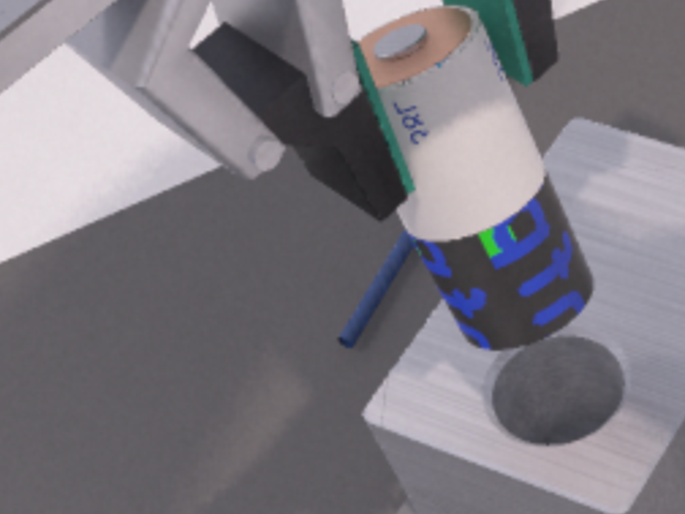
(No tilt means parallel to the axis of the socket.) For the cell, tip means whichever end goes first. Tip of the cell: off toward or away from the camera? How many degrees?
Toward, 17°
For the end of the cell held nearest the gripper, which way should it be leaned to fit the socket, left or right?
right
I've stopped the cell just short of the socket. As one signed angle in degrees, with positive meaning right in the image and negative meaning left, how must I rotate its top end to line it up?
6°
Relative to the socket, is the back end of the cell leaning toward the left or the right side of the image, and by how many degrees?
Toward the left side, 6 degrees
